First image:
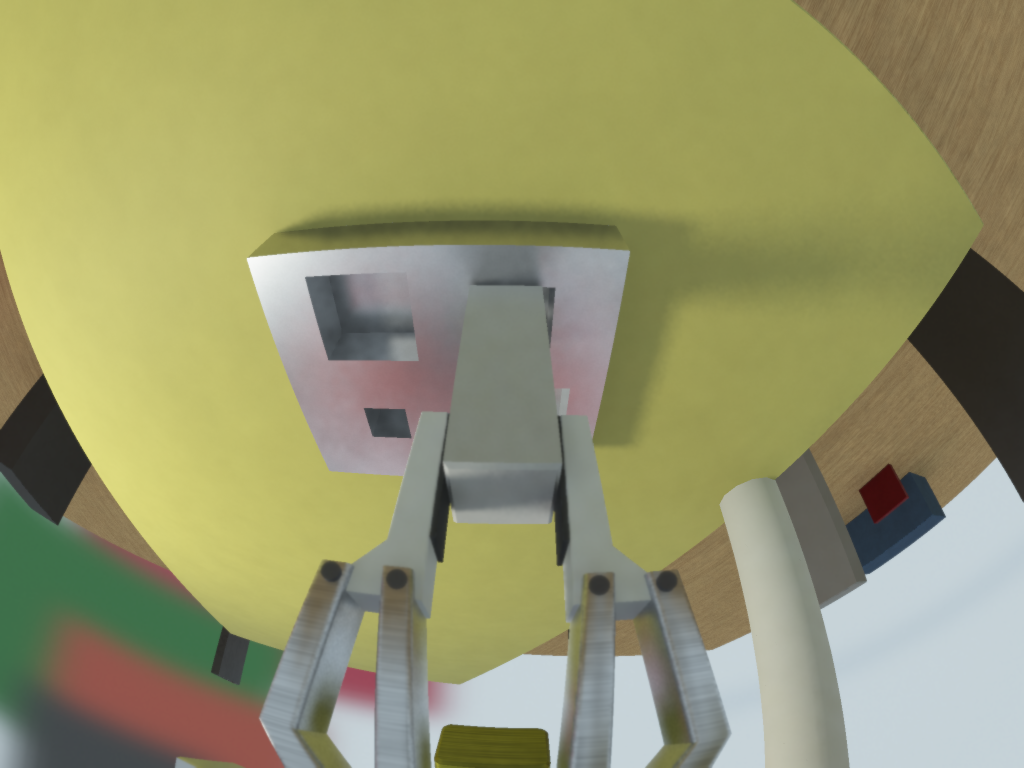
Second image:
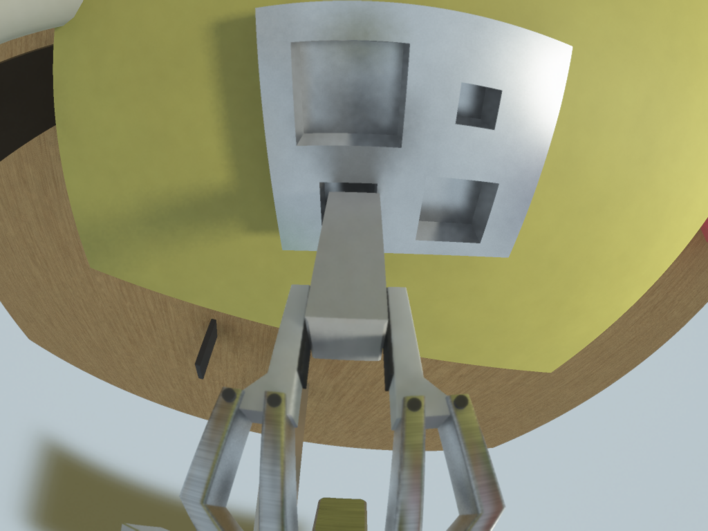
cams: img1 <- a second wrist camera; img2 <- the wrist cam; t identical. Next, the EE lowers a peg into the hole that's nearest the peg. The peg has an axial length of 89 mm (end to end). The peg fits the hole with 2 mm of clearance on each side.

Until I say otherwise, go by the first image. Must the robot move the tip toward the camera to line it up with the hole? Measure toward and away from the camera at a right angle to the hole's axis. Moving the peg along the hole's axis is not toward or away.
no
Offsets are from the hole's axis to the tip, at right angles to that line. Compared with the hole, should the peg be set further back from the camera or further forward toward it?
Further back
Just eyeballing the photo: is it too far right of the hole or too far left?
It's too far left.
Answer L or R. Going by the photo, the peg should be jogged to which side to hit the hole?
R
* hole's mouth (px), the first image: (514, 320)
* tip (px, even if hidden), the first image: (505, 314)
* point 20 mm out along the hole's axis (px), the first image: (513, 349)
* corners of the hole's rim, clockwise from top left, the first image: (474, 285), (555, 287), (549, 351), (476, 350)
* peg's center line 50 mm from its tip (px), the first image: (504, 397)
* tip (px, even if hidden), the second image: (354, 212)
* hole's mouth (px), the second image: (348, 207)
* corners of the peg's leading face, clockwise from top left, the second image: (331, 192), (377, 193), (374, 230), (332, 229)
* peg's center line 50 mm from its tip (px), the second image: (350, 271)
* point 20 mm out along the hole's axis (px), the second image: (346, 226)
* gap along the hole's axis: 0 mm
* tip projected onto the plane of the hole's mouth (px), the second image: (354, 211)
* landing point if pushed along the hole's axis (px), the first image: (505, 313)
